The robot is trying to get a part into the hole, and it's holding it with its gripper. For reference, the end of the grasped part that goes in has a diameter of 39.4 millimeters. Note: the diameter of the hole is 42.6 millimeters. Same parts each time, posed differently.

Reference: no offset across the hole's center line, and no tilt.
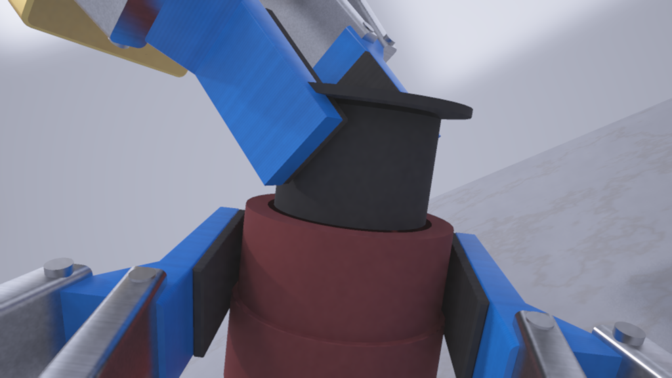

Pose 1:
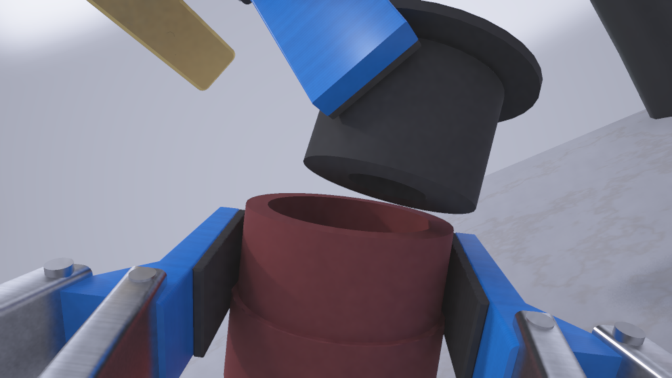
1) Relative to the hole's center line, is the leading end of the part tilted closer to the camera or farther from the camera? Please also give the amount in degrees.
closer, 17°

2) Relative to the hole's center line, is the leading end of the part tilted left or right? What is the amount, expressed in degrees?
left, 9°
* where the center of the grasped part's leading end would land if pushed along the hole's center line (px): [381, 226]
